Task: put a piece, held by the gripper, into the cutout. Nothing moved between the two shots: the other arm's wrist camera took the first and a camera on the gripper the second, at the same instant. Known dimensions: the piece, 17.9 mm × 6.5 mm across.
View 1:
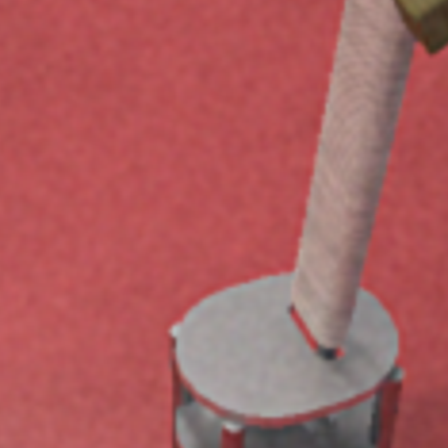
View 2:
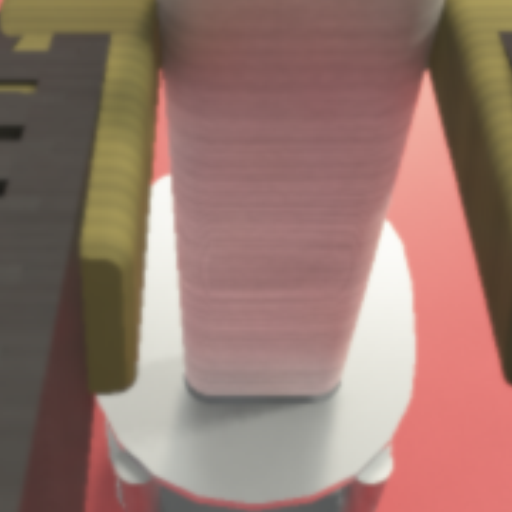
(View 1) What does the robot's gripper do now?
Swing the piece's tail end 4.5 degrees left and 2.5 degrees toward the camera, pivoting on its lower end. Then slide it straight in.
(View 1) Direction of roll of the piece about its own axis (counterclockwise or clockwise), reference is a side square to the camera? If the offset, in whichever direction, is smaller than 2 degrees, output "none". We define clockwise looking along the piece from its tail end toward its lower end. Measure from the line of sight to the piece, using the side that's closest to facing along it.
Counterclockwise
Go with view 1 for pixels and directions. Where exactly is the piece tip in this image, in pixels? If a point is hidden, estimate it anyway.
(317, 321)
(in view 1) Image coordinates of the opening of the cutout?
(317, 328)
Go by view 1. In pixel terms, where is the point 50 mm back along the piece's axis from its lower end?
(362, 107)
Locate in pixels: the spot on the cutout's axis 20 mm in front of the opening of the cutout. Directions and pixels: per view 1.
(324, 253)
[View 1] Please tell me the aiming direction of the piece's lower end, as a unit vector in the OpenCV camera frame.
[-0.06, 0.63, 0.78]
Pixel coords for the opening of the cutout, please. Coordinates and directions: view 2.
(262, 376)
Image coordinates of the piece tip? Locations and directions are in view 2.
(263, 370)
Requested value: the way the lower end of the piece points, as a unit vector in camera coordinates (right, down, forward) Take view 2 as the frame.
[0.03, 0.56, 0.83]
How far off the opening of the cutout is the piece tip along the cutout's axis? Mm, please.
2.0 mm
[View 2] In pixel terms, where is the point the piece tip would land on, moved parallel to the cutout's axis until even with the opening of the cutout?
(263, 376)
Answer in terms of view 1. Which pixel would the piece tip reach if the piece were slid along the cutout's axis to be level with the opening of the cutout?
(317, 328)
